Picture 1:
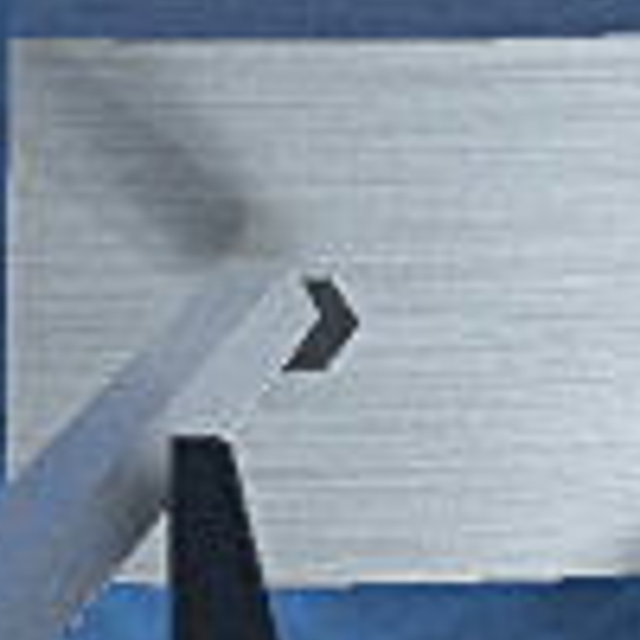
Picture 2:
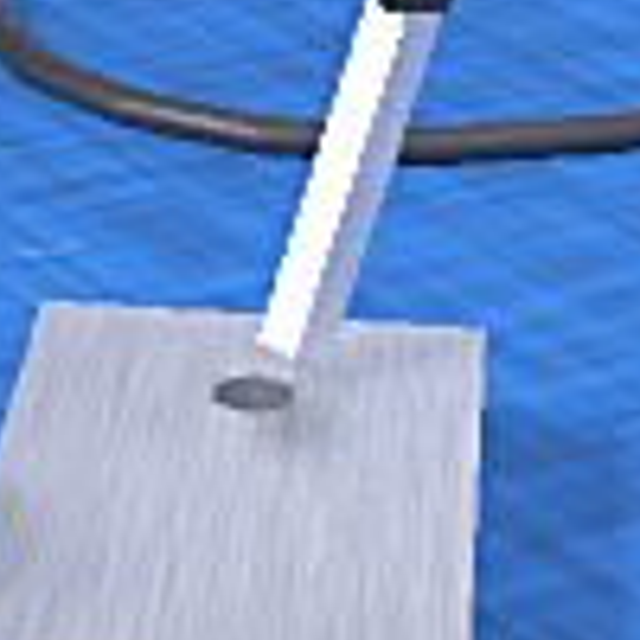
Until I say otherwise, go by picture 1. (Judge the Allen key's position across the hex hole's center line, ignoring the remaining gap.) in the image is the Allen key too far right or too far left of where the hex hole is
too far left
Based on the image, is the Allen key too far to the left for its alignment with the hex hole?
Yes
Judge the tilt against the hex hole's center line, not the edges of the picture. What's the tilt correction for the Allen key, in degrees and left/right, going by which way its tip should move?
14° left
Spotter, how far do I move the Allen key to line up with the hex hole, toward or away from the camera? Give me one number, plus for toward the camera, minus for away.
-3.4 mm
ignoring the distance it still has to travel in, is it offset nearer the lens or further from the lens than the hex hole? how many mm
nearer the lens, 3.4 mm
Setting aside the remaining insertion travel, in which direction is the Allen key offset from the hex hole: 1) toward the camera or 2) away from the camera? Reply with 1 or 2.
1
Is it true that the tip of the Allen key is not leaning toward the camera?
Yes
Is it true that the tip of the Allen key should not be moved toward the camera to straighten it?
No
